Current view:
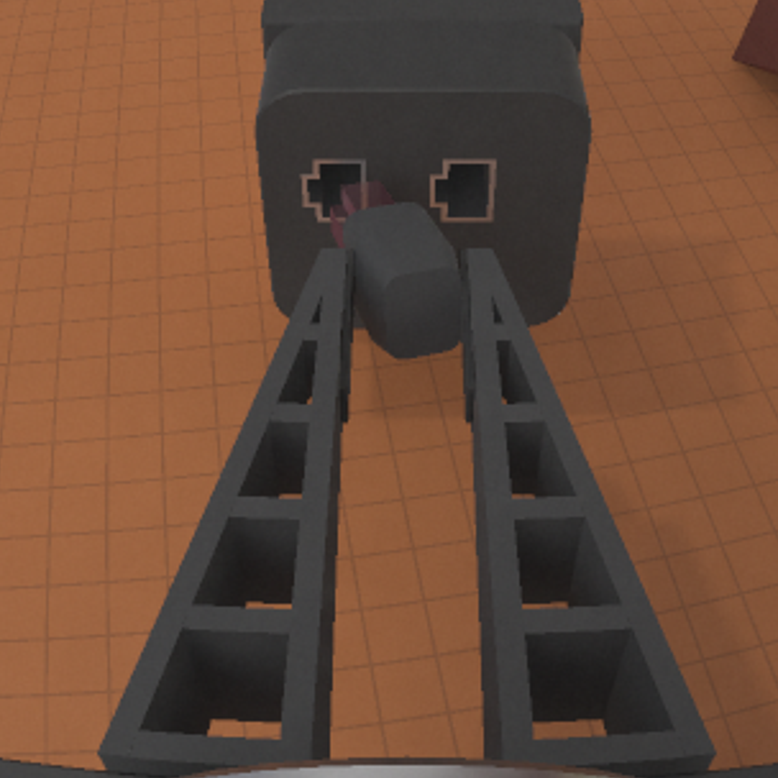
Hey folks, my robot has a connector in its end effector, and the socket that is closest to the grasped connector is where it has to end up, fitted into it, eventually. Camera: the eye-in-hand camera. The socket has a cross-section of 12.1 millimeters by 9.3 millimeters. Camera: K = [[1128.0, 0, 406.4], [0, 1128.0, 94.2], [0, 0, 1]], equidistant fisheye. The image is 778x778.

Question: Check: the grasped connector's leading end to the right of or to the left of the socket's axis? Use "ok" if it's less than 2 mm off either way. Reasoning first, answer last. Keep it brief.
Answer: Tip at [362, 213], socket at [340, 191]
Gap along the axis ≈ 5.8 mm
Pushed straight in, it lands at [363, 191]
Its miss has a component of 22.2 px to the right
Scale that way ≈ 5.79 px/mm
Offset = 22.2 / 5.79 = 3.8 mm
Answer: right

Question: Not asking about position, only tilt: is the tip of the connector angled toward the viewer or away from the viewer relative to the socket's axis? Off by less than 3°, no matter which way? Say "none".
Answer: away

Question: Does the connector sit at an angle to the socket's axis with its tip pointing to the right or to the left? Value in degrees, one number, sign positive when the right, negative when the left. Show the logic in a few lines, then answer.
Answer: Tip at [362, 213]
30 mm back along its center line: [413, 296]
If it were straight, that would be at [356, 347]
The difference has a component of 53.1 px to the right
At about 6.8 px/mm, that's 53.1 / 6.8 = 7.8 mm
Its rear end leans asin(7.8 / 30) = 15° that way, so its tip points to the left
Answer: -15

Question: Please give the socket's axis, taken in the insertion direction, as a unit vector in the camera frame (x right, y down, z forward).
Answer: [0.00, -0.58, 0.81]

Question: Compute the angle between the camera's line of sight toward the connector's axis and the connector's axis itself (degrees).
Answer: 28°

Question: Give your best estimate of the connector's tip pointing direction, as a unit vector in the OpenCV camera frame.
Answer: [-0.28, -0.31, 0.91]

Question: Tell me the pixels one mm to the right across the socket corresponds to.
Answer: 5.8

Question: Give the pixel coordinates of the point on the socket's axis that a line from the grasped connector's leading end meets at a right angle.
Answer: [339, 213]

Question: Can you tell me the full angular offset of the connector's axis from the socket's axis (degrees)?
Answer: 23°
